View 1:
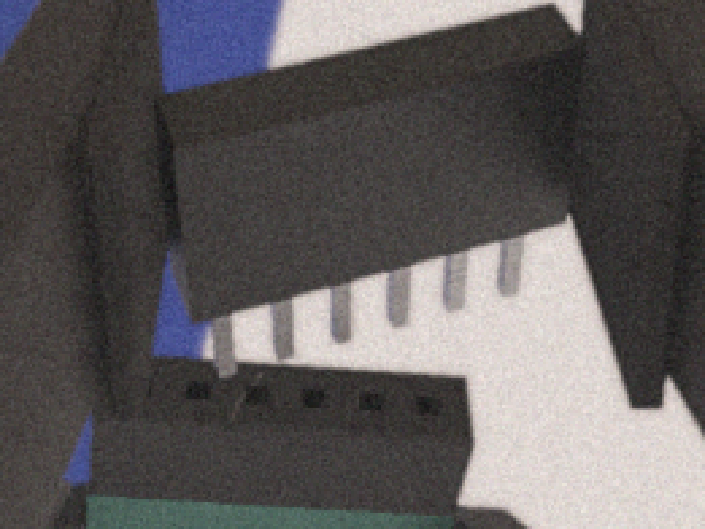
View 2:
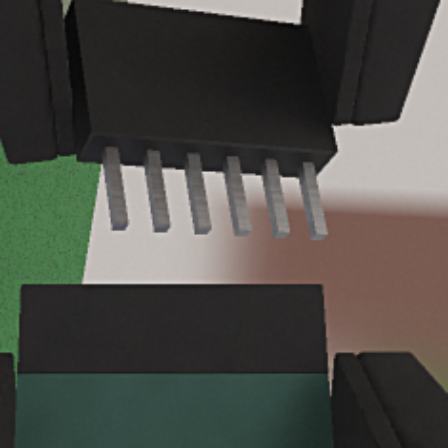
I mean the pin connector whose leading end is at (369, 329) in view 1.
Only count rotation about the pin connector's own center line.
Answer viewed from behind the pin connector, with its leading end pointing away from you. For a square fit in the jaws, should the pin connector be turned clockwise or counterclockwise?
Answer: Clockwise
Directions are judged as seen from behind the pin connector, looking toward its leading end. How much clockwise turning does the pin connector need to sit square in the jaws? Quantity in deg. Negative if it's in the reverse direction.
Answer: 19
